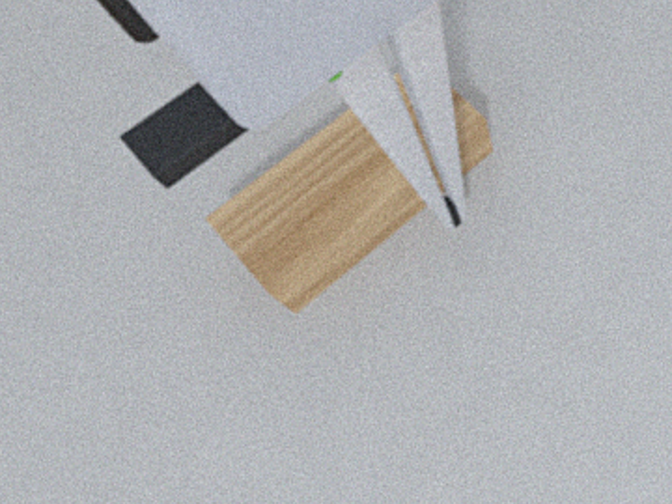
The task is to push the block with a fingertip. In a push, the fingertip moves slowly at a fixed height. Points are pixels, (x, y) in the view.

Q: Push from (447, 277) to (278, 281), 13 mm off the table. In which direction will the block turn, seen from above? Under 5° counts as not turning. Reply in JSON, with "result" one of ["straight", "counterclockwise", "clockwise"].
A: {"result": "clockwise"}
